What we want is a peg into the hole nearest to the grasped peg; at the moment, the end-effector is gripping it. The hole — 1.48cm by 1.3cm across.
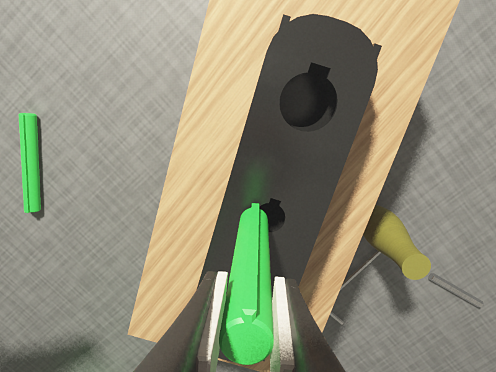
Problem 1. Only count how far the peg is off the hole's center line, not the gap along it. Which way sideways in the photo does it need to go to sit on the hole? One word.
right
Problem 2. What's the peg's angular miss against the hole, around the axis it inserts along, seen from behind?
12.0 degrees counterclockwise
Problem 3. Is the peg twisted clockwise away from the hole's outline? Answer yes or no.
No
